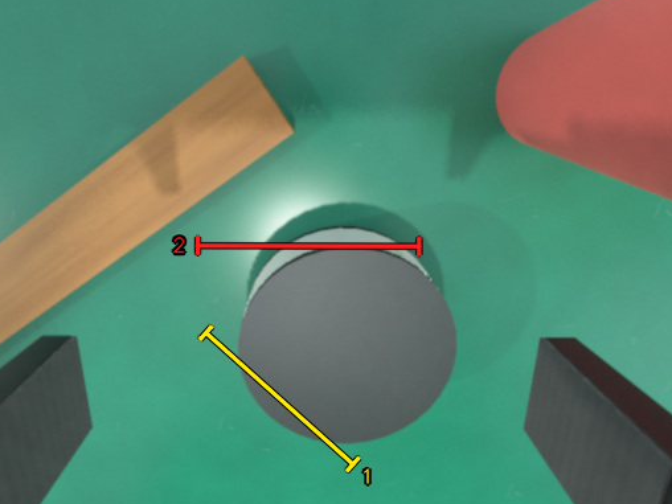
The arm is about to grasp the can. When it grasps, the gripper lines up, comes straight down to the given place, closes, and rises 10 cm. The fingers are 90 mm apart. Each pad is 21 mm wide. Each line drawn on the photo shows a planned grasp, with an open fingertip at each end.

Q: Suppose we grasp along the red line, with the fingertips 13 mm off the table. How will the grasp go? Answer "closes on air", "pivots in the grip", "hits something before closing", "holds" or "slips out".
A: hits something before closing
